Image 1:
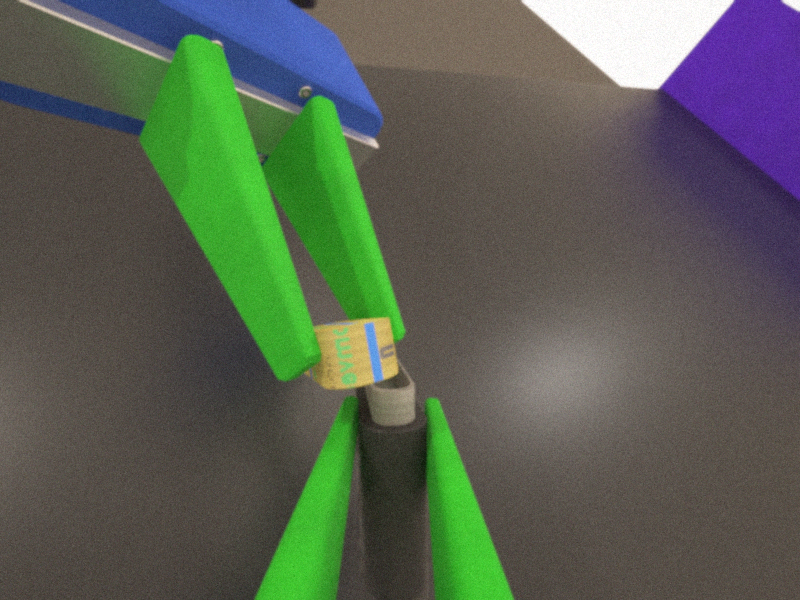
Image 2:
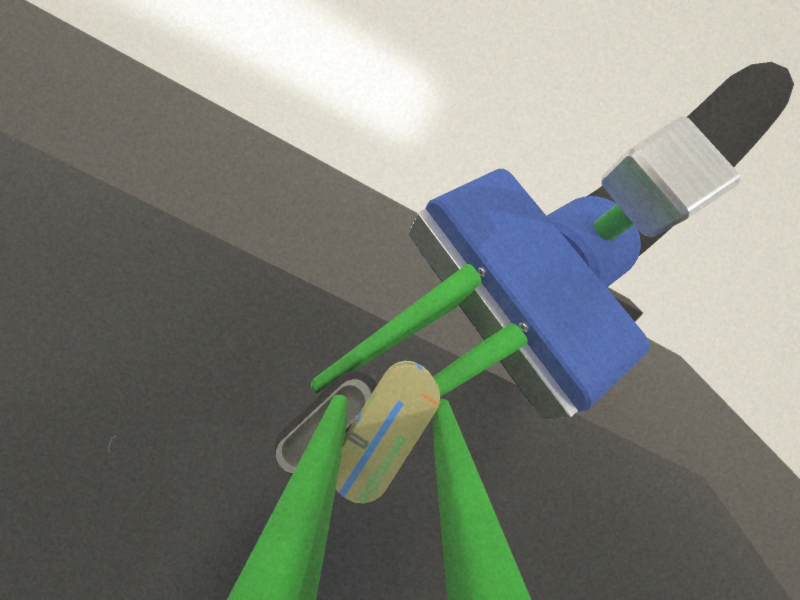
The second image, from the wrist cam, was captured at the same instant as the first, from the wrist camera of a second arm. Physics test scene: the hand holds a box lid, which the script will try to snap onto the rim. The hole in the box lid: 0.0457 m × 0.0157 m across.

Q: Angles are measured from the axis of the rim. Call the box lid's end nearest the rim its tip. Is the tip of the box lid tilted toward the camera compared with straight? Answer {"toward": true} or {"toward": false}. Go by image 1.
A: {"toward": true}

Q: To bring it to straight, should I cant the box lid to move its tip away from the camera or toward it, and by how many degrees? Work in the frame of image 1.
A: Tip away from the camera, 6°

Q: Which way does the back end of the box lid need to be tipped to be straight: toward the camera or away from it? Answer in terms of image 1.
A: The back end needs to be tipped toward the camera.

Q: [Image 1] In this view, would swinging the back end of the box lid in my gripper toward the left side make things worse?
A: Yes

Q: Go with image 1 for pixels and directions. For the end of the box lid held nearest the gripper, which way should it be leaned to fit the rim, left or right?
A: right

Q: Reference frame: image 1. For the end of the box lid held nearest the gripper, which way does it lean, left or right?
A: left

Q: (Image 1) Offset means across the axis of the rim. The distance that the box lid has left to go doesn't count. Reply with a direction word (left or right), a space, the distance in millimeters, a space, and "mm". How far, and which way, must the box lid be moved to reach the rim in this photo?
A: right 13 mm

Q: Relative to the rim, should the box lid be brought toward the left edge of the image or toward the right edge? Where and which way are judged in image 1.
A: It should be brought toward the right edge.

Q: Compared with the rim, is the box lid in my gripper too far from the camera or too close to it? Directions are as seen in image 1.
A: It's too close to the camera.

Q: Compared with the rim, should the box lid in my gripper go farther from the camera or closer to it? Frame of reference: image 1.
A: It should go farther from the camera.

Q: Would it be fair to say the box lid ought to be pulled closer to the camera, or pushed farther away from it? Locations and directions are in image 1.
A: pushed
